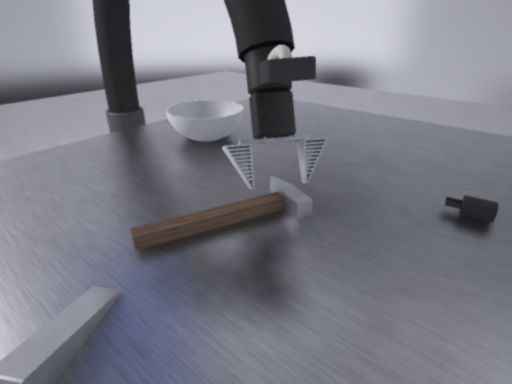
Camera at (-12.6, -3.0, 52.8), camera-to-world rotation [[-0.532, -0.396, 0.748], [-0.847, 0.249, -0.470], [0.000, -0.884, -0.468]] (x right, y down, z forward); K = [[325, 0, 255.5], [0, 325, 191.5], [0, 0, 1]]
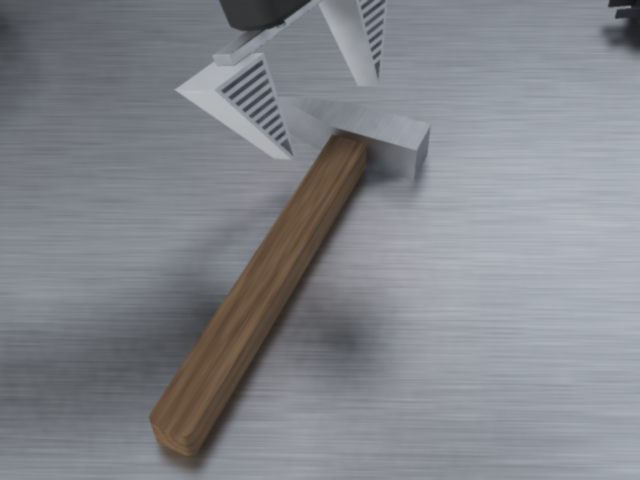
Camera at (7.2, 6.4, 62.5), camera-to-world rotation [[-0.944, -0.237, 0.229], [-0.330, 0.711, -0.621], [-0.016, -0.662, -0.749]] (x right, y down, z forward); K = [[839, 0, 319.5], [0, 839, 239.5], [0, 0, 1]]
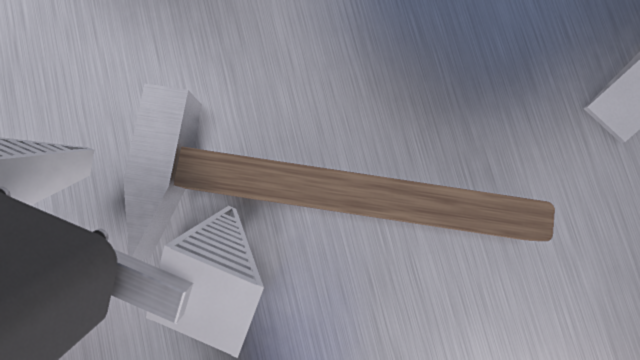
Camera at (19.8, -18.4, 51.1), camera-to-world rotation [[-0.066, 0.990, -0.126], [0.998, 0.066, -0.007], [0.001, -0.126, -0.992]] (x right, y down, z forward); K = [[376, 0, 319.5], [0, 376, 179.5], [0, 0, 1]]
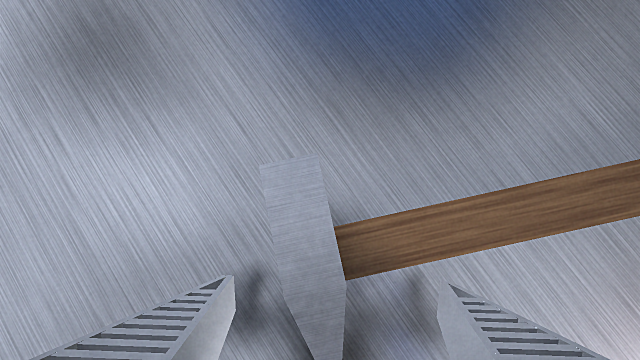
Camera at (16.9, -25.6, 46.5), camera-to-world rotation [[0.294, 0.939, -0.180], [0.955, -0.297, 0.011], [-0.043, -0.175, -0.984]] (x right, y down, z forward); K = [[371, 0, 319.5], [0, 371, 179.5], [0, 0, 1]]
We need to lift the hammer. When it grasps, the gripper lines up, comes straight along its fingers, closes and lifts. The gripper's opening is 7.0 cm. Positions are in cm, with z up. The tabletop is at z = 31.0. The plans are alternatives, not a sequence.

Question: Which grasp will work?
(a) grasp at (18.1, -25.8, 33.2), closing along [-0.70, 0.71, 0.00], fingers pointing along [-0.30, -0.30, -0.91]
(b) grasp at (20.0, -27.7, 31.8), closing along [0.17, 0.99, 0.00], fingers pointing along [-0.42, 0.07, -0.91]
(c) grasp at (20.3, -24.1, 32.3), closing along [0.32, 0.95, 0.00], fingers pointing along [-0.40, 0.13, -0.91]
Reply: (b)

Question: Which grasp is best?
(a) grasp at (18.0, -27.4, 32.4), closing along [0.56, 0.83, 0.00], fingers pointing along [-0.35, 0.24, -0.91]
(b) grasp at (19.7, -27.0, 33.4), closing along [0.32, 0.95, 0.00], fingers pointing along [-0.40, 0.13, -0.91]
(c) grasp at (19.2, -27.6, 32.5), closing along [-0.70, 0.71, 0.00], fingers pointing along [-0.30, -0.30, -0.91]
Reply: (a)

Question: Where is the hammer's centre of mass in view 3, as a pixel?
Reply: (186, 163)

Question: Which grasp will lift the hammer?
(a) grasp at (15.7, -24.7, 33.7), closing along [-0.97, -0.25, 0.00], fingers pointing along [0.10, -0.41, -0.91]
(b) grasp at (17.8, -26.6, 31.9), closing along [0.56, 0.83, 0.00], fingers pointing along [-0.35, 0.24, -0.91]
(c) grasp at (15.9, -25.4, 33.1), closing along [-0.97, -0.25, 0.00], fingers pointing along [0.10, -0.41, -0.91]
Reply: (b)

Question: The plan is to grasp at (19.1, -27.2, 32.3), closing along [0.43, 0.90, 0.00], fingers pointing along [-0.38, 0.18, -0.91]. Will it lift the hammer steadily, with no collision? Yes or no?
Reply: Yes
